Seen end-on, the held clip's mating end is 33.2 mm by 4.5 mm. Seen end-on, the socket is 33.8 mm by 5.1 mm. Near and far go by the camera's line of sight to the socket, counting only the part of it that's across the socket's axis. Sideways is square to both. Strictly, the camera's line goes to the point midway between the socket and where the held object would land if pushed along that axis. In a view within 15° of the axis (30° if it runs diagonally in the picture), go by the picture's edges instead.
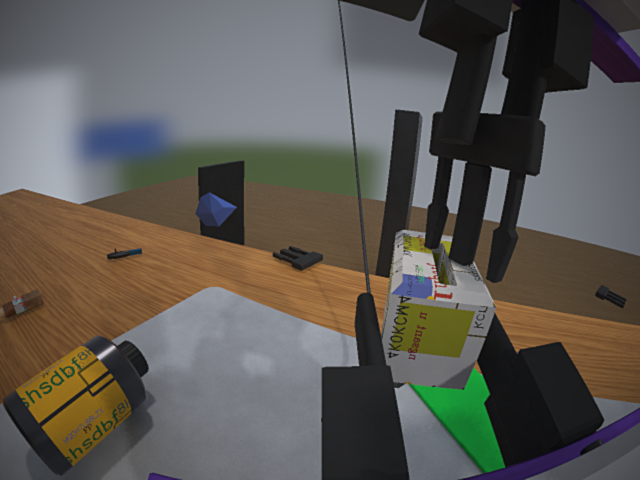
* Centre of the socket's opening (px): [441, 259]
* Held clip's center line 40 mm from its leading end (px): [483, 127]
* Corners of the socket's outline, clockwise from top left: [429, 240], [443, 242], [457, 286], [438, 283]
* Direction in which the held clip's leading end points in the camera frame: [-0.08, 0.95, 0.32]
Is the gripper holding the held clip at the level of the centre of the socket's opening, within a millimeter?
Yes
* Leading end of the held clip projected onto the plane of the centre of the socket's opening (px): [460, 263]
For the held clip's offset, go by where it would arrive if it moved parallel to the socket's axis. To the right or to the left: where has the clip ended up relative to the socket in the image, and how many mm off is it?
To the right, 6 mm
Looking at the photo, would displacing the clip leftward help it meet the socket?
Yes
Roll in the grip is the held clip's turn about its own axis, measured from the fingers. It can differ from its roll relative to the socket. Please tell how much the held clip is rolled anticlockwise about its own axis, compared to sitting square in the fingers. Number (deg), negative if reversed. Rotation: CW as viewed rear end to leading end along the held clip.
22
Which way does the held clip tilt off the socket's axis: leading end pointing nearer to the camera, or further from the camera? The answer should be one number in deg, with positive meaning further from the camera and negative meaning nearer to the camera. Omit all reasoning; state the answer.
-2
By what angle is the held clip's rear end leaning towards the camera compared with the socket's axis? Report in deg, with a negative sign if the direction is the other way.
-2
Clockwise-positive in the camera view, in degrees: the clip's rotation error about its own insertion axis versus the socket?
-39°
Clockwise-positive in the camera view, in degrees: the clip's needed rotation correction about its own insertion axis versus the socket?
39°
